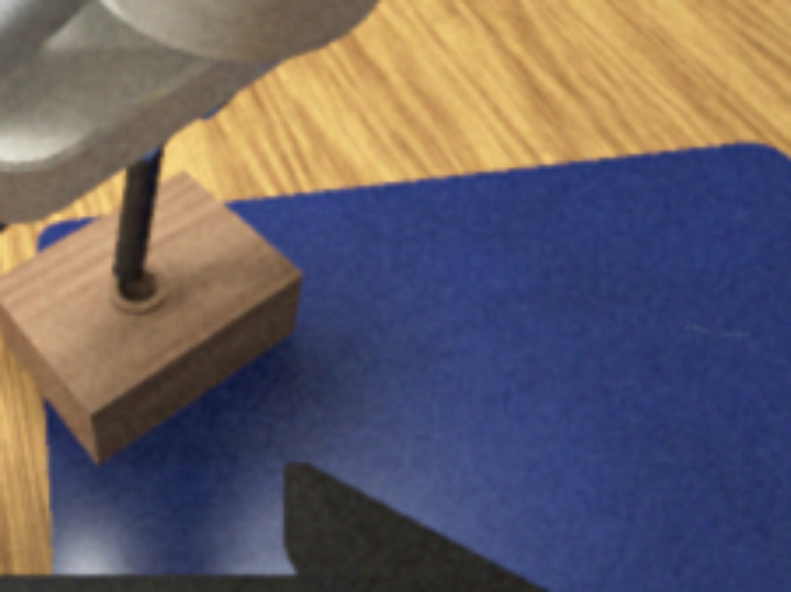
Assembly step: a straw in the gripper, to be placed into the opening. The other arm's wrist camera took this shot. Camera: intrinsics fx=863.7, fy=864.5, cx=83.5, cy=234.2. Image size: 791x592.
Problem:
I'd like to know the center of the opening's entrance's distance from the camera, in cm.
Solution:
27.4 cm
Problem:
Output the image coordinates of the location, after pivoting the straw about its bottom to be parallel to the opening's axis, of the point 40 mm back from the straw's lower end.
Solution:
(121, 184)
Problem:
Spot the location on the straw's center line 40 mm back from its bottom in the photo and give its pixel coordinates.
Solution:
(143, 171)
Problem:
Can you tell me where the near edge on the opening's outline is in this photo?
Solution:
(138, 302)
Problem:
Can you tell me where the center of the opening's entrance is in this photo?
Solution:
(137, 285)
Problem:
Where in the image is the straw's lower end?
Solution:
(128, 271)
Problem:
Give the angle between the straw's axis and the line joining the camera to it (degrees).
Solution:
47 degrees
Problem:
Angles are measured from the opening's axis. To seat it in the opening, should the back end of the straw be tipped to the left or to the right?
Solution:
left
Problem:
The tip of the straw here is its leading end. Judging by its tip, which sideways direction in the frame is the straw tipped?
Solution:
Left
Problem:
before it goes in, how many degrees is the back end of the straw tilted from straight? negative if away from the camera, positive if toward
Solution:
-7°
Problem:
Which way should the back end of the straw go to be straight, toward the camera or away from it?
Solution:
Toward the camera, by 7°.
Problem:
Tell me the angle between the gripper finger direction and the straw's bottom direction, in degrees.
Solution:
28 degrees
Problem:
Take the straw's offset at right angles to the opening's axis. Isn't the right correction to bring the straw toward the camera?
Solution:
Yes
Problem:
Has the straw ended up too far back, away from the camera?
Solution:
Yes
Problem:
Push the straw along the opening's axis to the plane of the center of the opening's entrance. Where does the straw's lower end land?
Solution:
(128, 275)
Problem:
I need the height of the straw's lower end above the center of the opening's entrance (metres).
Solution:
0.0022 m
